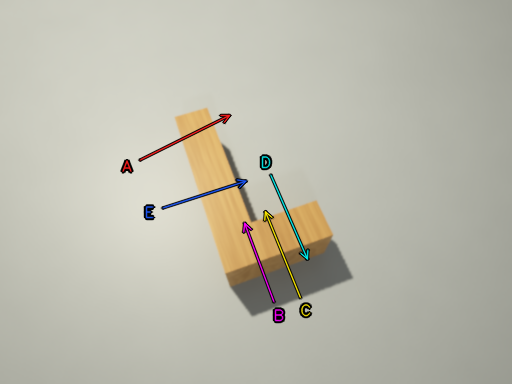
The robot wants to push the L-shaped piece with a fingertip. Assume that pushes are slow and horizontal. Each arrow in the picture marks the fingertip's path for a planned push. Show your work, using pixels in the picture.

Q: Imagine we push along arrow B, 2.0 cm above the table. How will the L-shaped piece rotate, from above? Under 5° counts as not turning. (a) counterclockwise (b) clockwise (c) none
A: Center of mass: (236, 204)
Path: (273, 301) to (244, 223)
The line of the push goes through the center of mass.
That leaves almost no lever to turn it.
Answer: c
